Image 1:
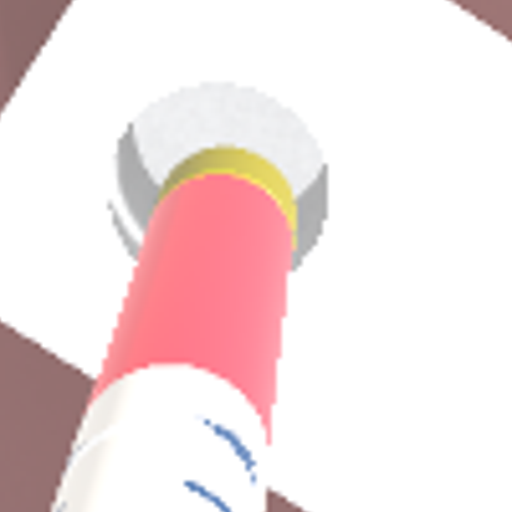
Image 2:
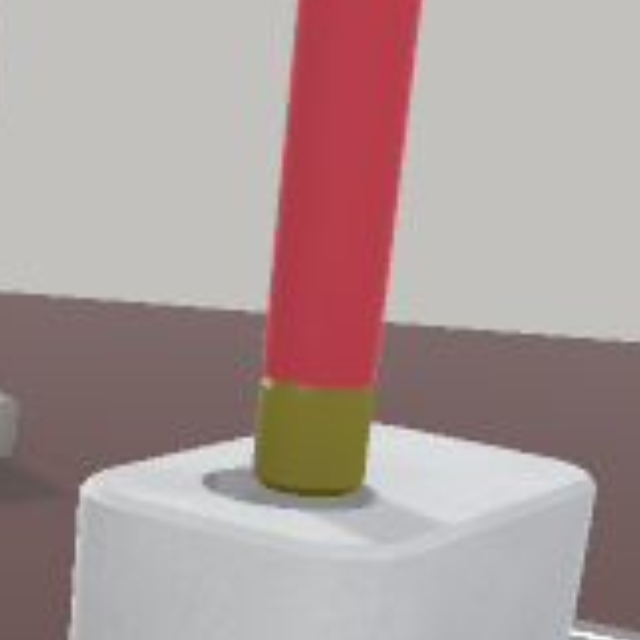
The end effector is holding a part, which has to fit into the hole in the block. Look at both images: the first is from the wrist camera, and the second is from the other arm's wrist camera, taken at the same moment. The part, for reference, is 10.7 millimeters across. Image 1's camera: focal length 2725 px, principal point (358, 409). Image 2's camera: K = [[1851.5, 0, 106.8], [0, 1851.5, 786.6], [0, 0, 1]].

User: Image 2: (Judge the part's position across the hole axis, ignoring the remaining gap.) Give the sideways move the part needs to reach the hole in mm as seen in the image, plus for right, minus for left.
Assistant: -1.5 mm

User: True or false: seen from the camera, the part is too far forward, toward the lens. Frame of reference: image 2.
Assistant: False

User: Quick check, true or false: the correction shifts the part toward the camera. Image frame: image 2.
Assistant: True
